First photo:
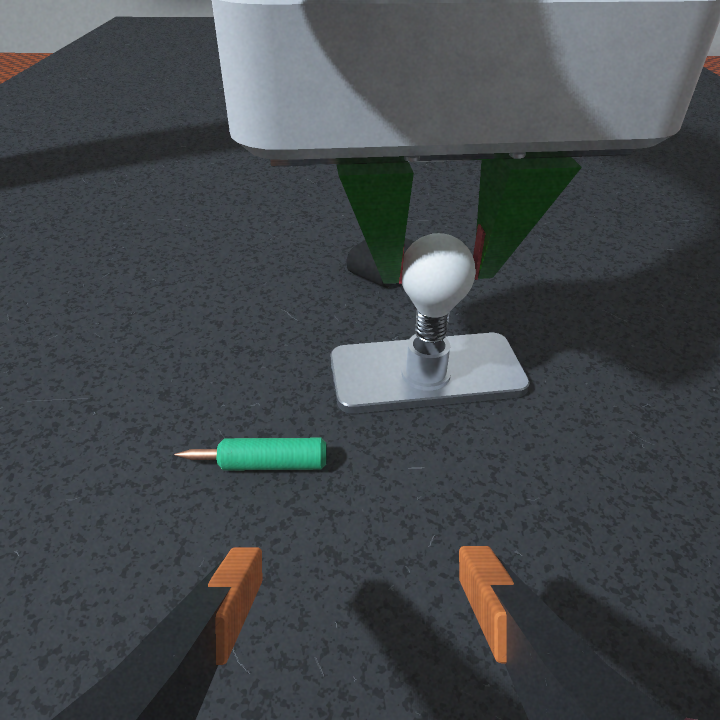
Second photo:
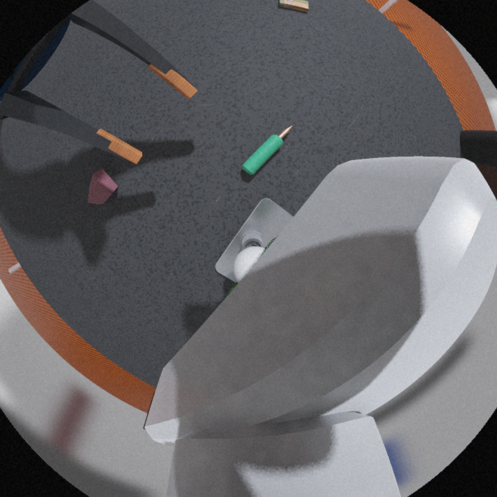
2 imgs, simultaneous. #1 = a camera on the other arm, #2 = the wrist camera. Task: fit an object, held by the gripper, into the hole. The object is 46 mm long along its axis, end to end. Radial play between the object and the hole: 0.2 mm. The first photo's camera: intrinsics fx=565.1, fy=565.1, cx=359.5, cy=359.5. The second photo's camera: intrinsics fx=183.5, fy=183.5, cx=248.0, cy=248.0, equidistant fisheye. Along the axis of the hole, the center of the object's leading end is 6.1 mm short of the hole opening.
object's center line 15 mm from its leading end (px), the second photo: (254, 258)
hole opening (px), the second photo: (252, 248)
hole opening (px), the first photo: (429, 344)
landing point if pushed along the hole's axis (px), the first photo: (429, 344)
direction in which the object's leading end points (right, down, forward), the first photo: [0.00, 0.76, 0.66]
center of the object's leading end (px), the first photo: (430, 333)
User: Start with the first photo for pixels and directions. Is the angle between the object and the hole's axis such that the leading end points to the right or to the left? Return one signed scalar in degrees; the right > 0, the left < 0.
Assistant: 0
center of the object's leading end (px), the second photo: (253, 251)
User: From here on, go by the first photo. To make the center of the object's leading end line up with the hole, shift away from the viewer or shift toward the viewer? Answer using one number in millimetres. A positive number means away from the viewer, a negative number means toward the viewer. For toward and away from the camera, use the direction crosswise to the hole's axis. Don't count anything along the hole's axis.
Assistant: 0.1
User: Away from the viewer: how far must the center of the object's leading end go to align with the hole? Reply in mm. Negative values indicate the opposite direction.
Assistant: 0.1
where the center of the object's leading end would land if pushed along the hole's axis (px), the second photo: (252, 248)
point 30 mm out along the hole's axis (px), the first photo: (435, 287)
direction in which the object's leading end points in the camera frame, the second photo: [-0.02, -0.35, 0.94]
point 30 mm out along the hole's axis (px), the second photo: (254, 263)
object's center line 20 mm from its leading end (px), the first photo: (434, 295)
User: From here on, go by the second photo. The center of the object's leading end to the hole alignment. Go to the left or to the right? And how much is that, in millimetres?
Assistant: 0.2 mm right
